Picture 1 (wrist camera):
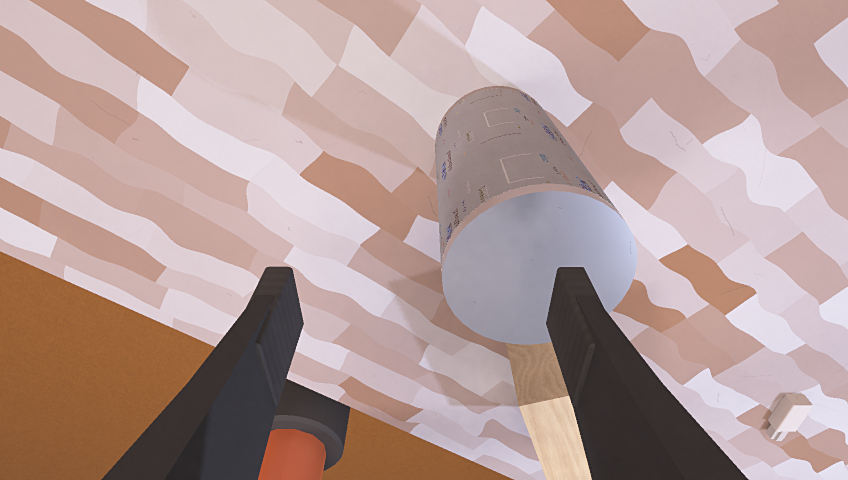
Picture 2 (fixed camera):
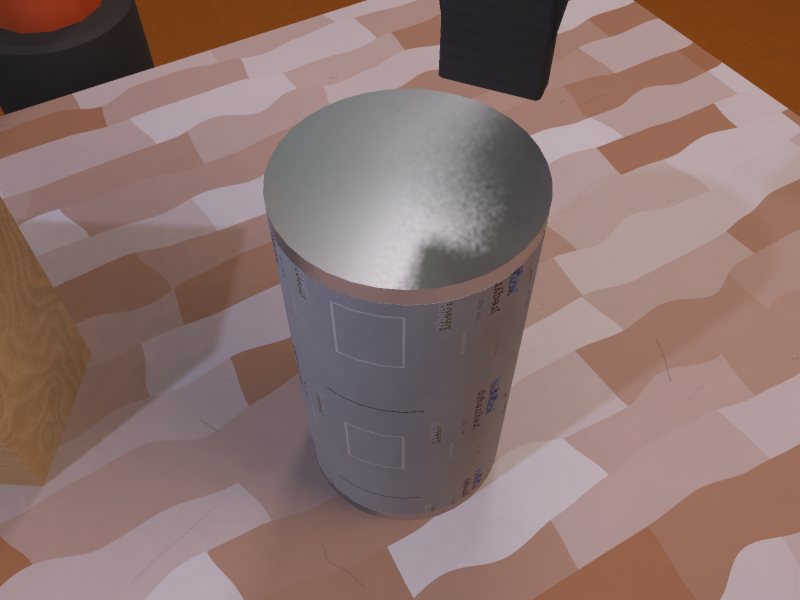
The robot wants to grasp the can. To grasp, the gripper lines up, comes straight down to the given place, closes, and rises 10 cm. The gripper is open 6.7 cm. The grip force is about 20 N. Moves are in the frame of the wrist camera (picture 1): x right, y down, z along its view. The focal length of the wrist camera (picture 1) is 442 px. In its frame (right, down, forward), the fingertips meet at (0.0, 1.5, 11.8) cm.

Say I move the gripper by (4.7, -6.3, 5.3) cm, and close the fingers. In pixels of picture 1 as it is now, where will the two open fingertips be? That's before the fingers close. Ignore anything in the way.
(460, 114) and (633, 114)

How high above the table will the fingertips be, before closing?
7.3 cm

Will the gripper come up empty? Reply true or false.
true
